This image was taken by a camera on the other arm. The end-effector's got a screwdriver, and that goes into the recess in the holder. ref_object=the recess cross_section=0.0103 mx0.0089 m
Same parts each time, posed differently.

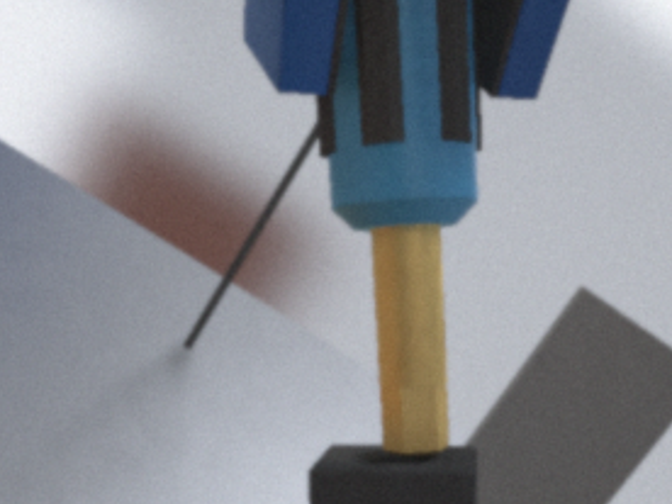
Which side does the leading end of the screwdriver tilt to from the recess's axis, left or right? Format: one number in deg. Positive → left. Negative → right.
-3
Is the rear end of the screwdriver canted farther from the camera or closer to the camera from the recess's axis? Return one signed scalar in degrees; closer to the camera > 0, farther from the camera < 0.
0
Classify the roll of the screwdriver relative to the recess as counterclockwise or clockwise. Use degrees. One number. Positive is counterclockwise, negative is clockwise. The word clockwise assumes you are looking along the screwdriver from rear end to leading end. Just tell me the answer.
13
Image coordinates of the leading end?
[416, 450]

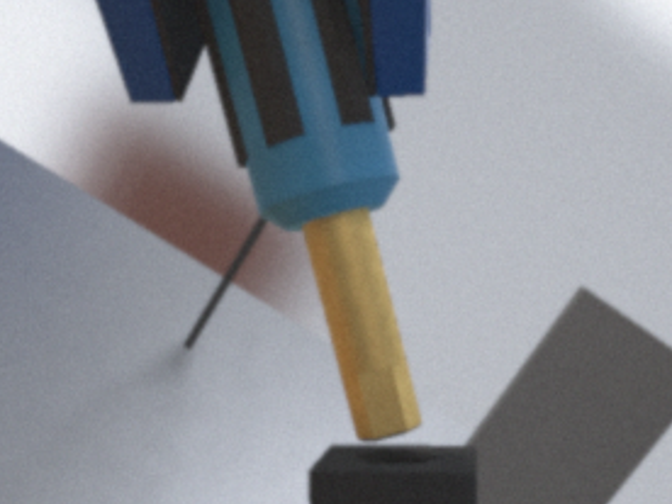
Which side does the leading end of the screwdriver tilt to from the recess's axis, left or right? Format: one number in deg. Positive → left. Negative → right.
-14
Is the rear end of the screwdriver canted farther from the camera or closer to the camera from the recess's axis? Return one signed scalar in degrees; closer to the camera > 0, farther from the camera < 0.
-2
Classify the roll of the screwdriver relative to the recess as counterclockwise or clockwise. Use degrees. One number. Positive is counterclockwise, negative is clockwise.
8
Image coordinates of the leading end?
[390, 434]

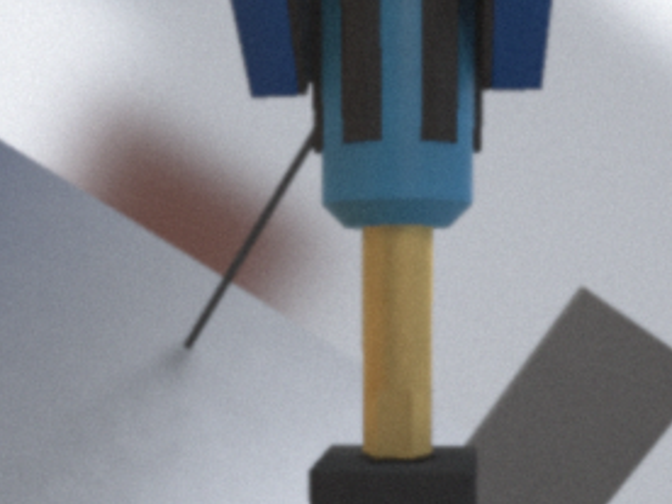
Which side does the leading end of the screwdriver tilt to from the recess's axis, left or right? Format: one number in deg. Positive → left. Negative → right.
0
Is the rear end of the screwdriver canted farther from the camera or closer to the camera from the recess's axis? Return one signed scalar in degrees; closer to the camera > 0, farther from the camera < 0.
0
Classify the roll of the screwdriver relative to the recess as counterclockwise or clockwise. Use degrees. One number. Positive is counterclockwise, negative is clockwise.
0
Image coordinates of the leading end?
[397, 455]

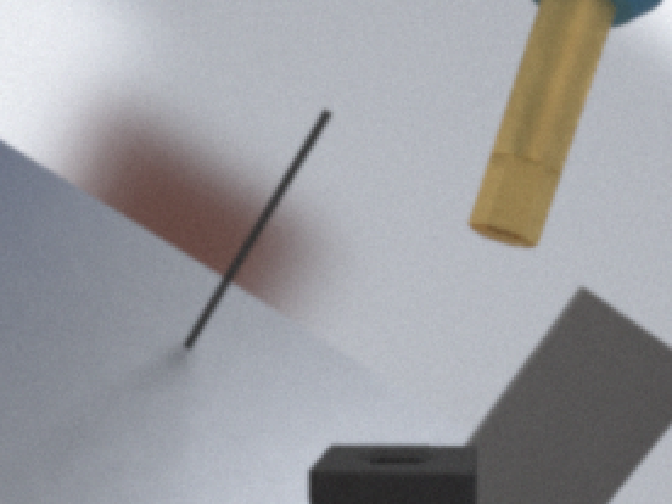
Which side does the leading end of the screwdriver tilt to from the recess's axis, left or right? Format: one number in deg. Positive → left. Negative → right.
18
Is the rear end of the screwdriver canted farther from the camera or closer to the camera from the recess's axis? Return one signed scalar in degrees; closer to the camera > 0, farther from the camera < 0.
-5
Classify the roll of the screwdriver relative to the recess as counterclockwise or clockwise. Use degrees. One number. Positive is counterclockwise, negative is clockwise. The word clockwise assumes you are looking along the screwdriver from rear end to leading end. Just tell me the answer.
0
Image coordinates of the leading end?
[501, 238]

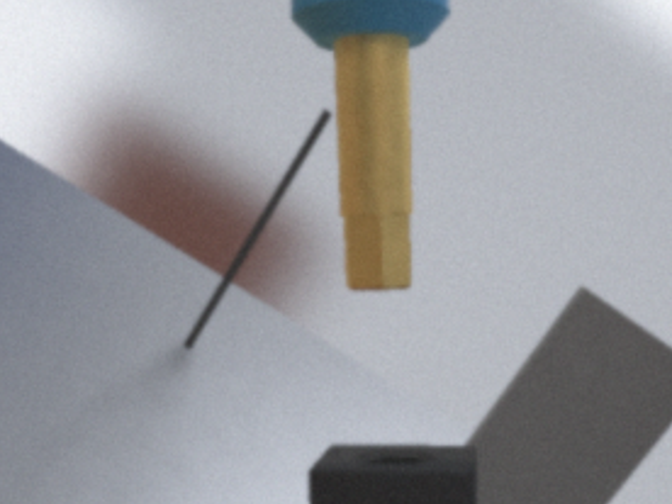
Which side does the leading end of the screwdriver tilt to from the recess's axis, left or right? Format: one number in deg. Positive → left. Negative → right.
-1
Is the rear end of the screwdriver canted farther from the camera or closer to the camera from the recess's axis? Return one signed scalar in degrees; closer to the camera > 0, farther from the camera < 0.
2
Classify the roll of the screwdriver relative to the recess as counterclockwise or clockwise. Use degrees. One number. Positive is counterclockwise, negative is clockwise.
-16
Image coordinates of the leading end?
[378, 289]

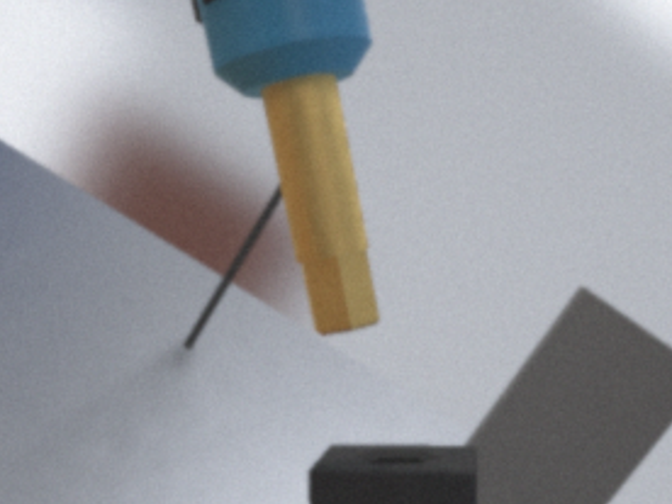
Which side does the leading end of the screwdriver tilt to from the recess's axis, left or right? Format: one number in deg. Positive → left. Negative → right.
-11
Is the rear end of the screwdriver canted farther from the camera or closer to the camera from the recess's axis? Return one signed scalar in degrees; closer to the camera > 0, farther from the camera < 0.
3
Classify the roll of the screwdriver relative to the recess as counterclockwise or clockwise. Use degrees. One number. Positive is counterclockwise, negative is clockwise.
-15
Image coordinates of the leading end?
[347, 329]

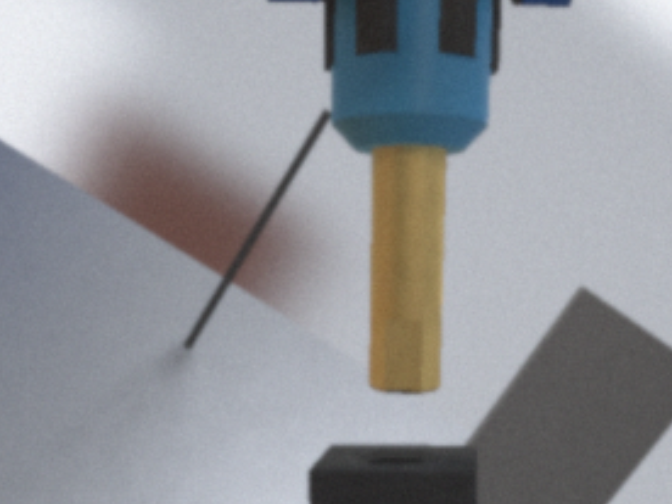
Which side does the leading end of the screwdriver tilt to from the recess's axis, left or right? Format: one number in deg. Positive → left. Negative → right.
1
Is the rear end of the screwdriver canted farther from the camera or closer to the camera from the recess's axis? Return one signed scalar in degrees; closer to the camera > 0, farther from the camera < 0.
0
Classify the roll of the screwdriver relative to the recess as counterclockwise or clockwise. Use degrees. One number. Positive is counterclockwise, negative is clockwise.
1
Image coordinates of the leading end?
[404, 390]

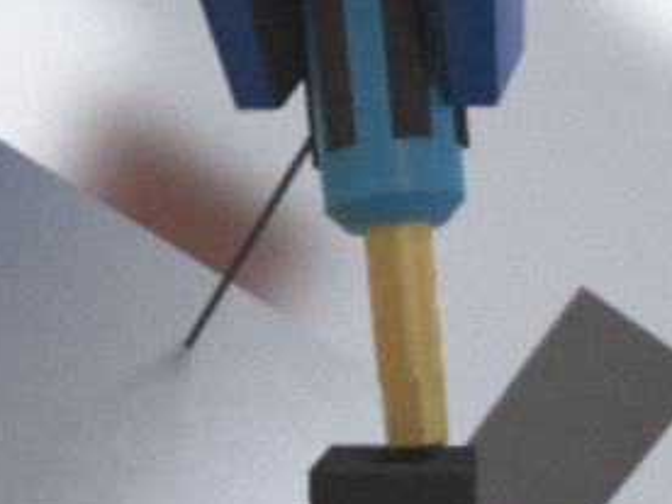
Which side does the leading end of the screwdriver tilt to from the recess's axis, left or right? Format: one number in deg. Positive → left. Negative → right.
-6
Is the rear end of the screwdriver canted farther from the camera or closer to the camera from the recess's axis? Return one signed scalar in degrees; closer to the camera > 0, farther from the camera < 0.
-5
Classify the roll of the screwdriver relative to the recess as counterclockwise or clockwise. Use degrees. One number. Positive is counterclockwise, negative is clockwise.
-14
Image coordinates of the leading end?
[417, 446]
